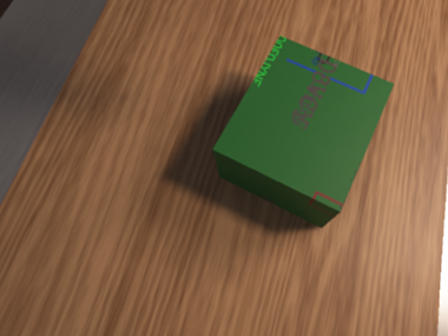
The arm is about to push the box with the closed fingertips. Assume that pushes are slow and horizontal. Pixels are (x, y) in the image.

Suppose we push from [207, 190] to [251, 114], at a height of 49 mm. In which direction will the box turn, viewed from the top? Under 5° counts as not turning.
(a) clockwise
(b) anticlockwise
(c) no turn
a
